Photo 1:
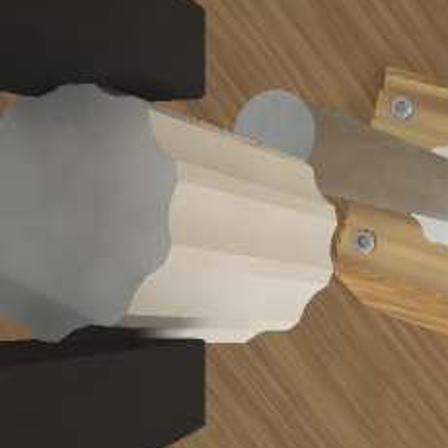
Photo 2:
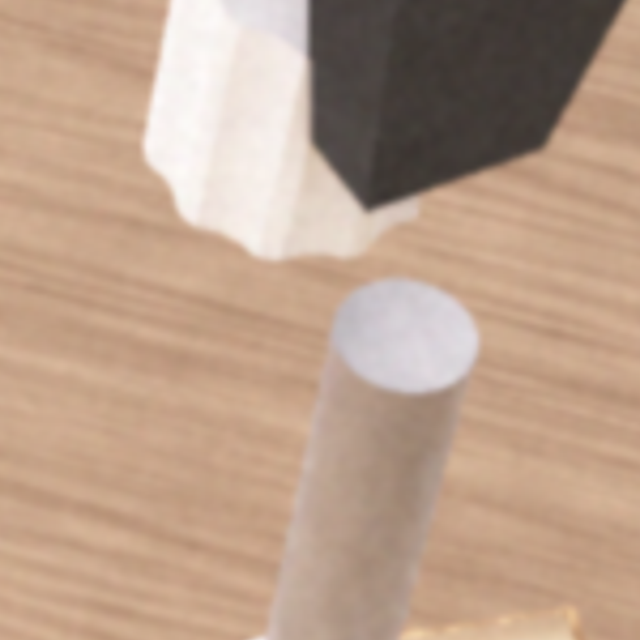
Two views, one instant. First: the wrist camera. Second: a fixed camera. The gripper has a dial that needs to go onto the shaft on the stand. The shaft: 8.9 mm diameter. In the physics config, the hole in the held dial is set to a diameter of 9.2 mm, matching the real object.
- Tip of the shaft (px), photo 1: (273, 135)
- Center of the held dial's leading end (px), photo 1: (248, 242)
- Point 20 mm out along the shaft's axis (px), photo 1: (100, 80)
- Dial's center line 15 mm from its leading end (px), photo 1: (105, 215)
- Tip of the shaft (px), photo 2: (406, 335)
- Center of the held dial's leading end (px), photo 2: (289, 149)
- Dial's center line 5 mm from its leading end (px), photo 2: (302, 97)
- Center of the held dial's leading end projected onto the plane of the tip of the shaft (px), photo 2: (274, 226)
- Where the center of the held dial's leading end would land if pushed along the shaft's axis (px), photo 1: (298, 247)
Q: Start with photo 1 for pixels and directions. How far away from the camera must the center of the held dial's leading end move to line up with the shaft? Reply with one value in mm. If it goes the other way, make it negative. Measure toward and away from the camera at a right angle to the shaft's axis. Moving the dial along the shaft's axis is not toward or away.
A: 5.1
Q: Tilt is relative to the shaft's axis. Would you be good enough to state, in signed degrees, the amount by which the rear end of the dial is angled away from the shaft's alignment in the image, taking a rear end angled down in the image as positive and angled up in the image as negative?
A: -3°
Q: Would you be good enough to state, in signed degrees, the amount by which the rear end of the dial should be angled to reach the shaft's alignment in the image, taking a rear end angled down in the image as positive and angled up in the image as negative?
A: +3°
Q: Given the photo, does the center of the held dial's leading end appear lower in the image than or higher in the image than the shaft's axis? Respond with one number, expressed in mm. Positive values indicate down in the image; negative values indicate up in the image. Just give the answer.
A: 10.1
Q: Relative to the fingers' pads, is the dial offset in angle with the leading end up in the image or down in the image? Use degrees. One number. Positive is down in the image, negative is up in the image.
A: 5
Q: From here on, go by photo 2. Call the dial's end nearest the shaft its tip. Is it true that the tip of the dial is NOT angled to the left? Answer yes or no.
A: no
